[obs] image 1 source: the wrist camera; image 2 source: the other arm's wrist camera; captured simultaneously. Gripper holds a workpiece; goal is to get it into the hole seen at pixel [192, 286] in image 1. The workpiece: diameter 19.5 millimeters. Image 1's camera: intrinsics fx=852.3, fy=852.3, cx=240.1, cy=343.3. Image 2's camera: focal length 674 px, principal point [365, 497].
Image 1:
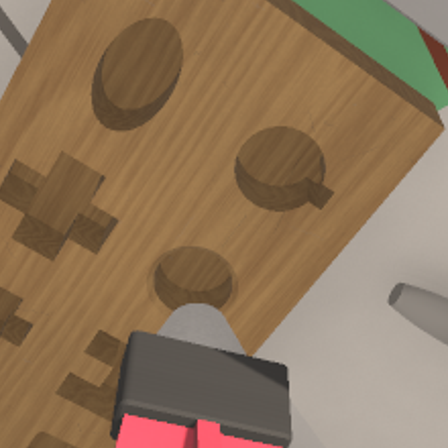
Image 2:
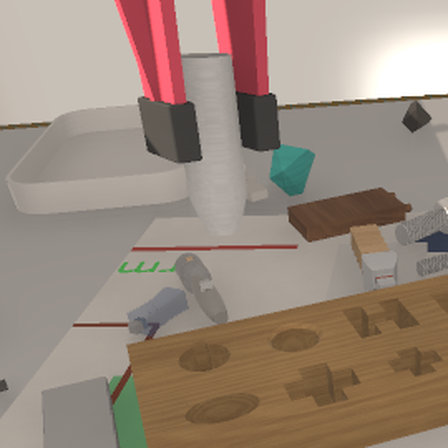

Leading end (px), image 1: [197, 326]
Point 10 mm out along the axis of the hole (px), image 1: [189, 307]
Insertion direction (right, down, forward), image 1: [0.03, -0.57, 0.82]
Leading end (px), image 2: [223, 231]
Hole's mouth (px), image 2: [294, 336]
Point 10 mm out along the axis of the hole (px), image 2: [291, 315]
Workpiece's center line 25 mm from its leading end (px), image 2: [212, 152]
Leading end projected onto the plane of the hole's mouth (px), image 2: [248, 357]
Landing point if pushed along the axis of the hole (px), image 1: [213, 206]
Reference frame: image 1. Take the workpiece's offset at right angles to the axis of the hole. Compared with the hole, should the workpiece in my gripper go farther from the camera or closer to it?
It should go farther from the camera.
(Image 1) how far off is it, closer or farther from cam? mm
closer, 23 mm
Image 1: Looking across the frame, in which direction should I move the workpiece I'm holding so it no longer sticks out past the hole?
To the left.
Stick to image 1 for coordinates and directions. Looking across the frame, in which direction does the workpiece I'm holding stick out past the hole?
To the right.
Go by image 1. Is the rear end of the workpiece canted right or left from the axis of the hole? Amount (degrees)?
3 degrees right
